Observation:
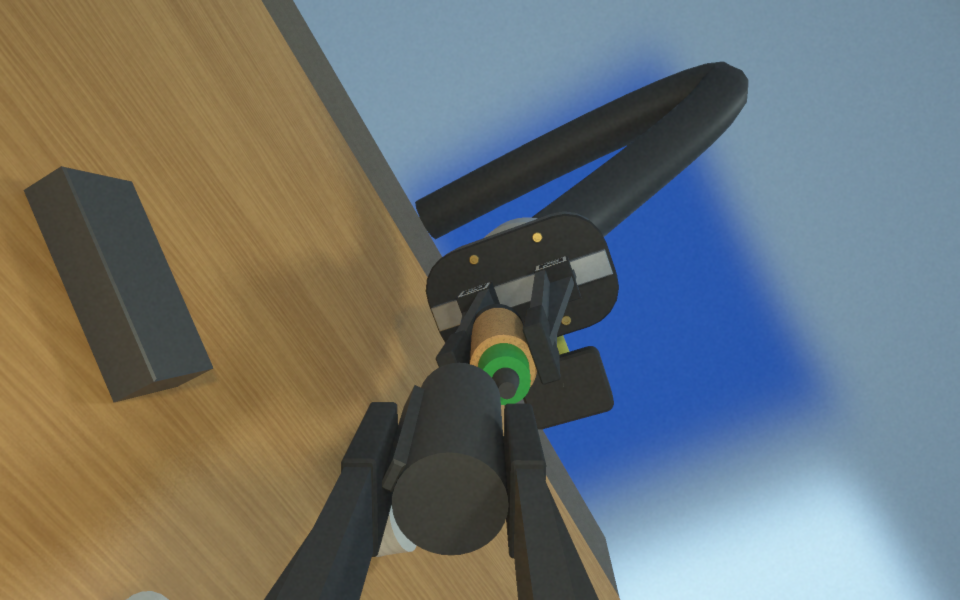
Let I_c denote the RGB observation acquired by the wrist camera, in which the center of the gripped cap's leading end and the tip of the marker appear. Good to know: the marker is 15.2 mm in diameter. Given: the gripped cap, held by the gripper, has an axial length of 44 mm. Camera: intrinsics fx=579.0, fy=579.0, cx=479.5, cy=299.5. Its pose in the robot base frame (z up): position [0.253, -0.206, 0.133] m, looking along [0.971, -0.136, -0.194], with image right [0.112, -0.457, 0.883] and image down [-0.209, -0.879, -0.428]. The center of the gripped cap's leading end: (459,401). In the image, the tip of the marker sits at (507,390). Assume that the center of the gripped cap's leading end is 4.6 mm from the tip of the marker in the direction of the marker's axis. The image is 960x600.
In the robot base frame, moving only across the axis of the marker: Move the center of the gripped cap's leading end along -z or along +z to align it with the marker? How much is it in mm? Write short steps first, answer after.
Move right ≈ 12.1 mm, along [0.12, -0.43, 0.89]
Move farther from the camera ≈ -0.9 mm, along [-0.06, -0.90, -0.43]
z: 12.1 × 0.89 + -0.9 × -0.43 = 11.2 mm
Answer: +z, 11.2 mm
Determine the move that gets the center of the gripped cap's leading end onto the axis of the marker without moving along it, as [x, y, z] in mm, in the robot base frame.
[1.4, -4.4, 11.2]
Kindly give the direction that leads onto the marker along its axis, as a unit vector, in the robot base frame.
[0.99, 0.00, -0.13]
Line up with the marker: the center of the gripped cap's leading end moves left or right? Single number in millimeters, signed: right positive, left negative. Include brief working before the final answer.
Leading end at (459,401), marker at (507,390)
Gap along the axis ≈ 4.6 mm
Pushed straight on, it lands at (460,395)
Its miss has a component of 47.1 px left
Scale that way ≈ 3.91 px/mm
Offset = 47.1 / 3.91 = 12.0 mm
Answer: 12.0
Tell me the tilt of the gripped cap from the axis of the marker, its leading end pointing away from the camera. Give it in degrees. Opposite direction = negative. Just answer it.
-6
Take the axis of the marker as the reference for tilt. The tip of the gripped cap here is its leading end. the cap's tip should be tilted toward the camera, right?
no
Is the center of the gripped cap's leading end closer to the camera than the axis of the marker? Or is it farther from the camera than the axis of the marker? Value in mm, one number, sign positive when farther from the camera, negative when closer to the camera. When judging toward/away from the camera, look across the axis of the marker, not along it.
0.9
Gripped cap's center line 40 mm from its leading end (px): (451,492)
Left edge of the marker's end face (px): (498,390)
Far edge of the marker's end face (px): (507,399)
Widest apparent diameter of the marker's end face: 18 px
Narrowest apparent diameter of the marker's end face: 17 px
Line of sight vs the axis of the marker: 18 degrees
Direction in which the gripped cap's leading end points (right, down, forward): [0.00, -0.25, 0.97]
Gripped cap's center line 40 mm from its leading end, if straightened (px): (452,473)
